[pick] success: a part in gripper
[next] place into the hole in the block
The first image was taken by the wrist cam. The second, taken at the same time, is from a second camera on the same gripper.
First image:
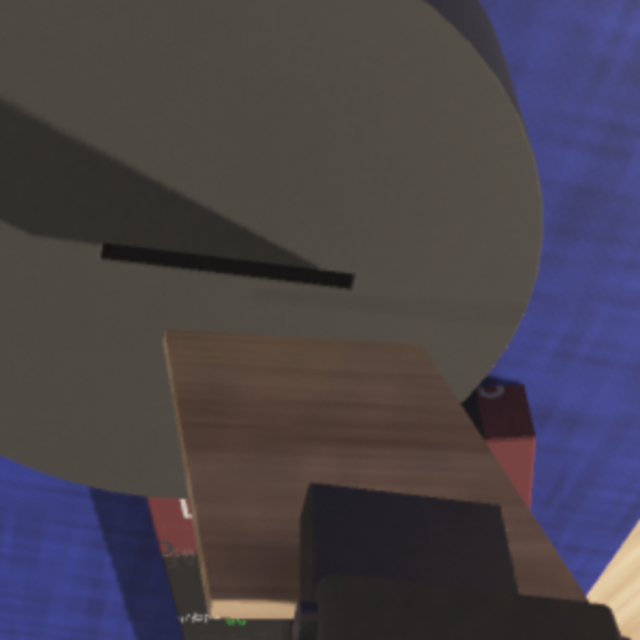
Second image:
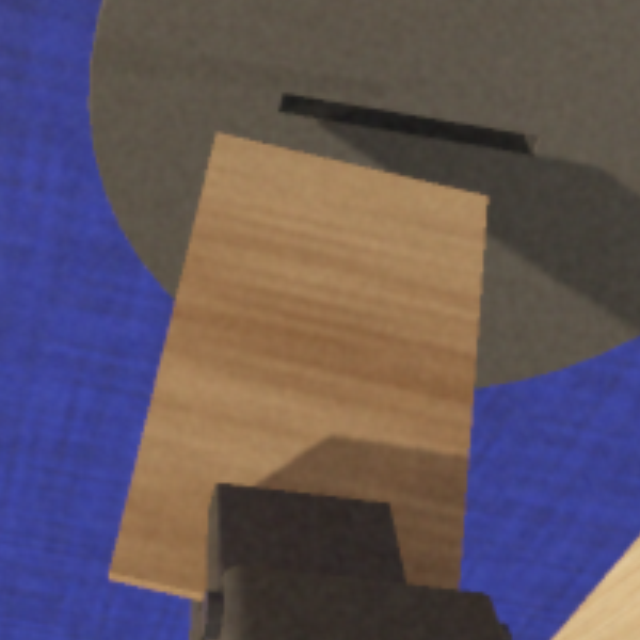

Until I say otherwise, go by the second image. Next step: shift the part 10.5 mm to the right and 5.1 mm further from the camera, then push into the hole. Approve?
Not yet. Swing the part's tail end 13° to the right and 15° nearer to the camera, pivoting on its tip. Then make that move, and push it straight in.
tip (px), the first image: (294, 343)
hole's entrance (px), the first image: (227, 267)
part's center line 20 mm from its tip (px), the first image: (317, 398)
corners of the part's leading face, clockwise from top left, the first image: (164, 329), (421, 344), (418, 357), (163, 342)
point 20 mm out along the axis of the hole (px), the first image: (224, 344)
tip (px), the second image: (350, 168)
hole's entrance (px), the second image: (410, 125)
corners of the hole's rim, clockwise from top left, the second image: (284, 94), (539, 137), (531, 155), (279, 112)
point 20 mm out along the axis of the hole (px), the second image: (424, 190)
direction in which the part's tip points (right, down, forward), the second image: [0.19, -0.85, 0.49]
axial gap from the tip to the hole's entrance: 17.5 mm
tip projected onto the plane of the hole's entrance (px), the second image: (343, 112)
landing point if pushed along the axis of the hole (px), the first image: (293, 276)

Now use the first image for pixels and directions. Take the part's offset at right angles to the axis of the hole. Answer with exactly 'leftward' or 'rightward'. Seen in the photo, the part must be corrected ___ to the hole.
leftward

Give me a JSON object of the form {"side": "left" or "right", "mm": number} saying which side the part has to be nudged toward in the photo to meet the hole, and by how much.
{"side": "left", "mm": 11.5}
